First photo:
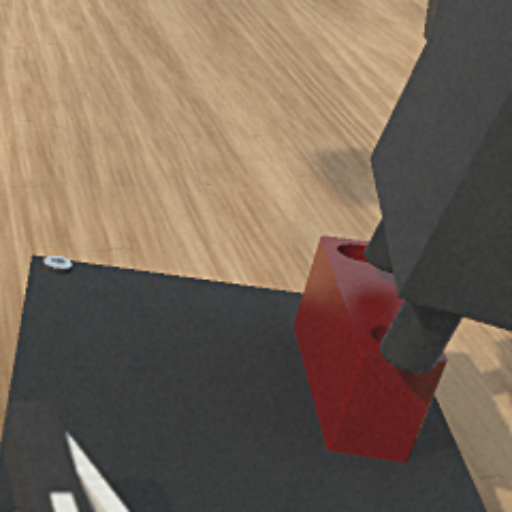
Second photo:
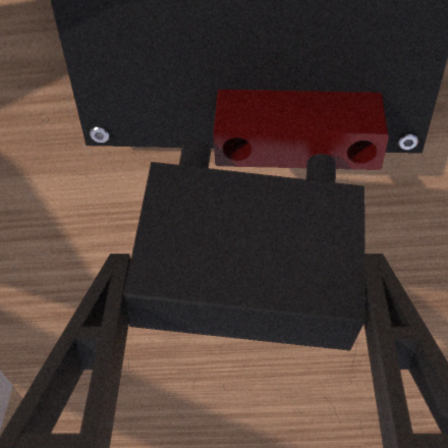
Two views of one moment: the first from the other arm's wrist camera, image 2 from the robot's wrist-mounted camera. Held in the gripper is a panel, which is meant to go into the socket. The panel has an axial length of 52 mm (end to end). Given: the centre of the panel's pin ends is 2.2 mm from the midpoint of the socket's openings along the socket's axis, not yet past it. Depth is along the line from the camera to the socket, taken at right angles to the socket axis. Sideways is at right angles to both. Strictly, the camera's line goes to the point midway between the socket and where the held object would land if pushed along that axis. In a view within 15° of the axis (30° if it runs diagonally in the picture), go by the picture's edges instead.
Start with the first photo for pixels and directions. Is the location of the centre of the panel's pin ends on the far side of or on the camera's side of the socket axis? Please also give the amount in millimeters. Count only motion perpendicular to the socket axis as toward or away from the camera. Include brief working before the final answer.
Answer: The first photo: leading end at (394, 308), socket at (377, 292)
The second photo: leading end at (259, 155), socket at (299, 150)
Let g be the gap along the axis, d the offset away from the first photo's camera, and s the offset to the right in the first photo
s ≈ 3.2 mm
In the first photo it looks -1.8 mm out along the axis: 0.93 g + 0.36 d = -1.8
In the second photo it looks -11.0 mm across the axis (right is positive): 0.93 d - 0.36 s = -11.0
Solving: g = 2.2 mm, d = -10.6 mm
=> 10.6 mm to the camera's side
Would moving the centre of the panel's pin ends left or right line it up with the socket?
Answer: Left
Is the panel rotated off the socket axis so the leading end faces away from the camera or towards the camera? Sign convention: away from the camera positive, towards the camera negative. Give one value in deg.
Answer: +1
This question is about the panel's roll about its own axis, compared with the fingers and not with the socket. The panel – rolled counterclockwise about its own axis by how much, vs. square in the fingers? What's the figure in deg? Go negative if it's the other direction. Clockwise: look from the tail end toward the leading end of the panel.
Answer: -4
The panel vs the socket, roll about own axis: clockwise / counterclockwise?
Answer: Clockwise
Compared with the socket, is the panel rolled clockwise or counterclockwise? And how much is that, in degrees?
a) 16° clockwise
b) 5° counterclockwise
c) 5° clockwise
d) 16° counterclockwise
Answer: c
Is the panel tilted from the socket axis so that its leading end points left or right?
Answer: Left
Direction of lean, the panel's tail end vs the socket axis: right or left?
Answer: Right
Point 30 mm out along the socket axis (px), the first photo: (438, 115)
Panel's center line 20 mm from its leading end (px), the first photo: (456, 194)
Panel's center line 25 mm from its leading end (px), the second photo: (251, 229)
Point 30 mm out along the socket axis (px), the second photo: (301, 231)
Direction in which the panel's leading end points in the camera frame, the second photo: [0.08, -0.86, 0.51]
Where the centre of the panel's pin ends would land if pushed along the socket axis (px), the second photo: (259, 149)
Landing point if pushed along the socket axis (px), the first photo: (390, 320)
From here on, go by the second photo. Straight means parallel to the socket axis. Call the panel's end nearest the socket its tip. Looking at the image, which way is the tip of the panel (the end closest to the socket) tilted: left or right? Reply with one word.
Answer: right
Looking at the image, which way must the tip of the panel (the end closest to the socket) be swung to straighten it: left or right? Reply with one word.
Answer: left
